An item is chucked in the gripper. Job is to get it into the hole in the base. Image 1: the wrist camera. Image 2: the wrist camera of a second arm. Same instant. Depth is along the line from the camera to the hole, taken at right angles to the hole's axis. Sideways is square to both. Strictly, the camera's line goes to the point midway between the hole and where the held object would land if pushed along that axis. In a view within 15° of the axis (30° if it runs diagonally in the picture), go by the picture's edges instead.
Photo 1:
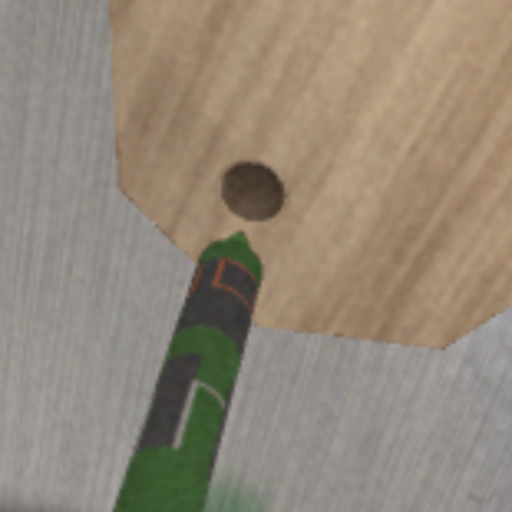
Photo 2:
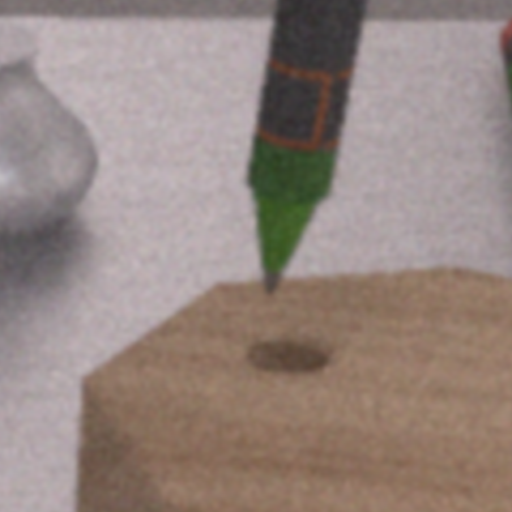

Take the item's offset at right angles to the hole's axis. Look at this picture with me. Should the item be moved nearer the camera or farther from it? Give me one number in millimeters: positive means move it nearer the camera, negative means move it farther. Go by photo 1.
+3.0 mm
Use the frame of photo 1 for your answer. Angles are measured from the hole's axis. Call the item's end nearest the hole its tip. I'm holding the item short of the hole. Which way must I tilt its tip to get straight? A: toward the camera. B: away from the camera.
A
